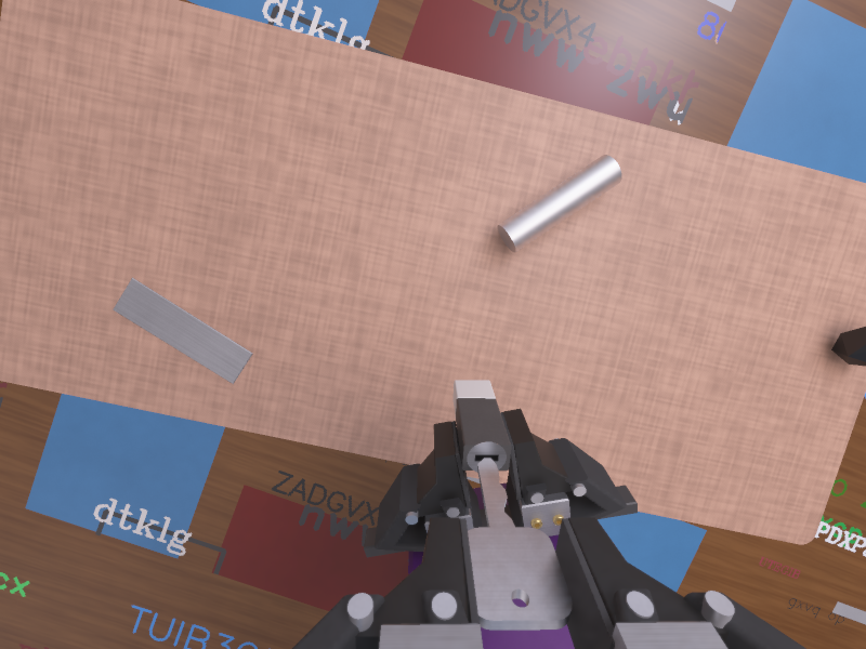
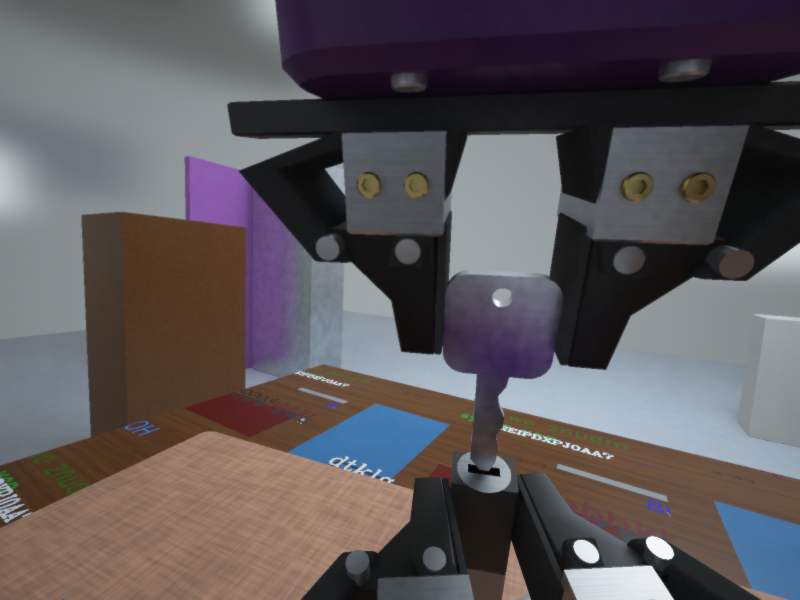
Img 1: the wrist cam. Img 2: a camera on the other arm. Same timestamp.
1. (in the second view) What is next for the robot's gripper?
It's lined up and straight, so guide it straight in.
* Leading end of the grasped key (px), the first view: [487, 460]
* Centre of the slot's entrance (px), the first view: [486, 458]
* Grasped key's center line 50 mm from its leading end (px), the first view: [523, 622]
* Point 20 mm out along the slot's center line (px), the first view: [497, 505]
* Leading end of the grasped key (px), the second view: [484, 466]
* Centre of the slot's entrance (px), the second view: [483, 470]
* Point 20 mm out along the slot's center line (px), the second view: [490, 404]
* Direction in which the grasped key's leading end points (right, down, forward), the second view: [0.00, 0.93, 0.36]
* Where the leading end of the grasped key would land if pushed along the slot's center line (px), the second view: [483, 470]
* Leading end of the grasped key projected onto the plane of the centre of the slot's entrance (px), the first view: [486, 458]
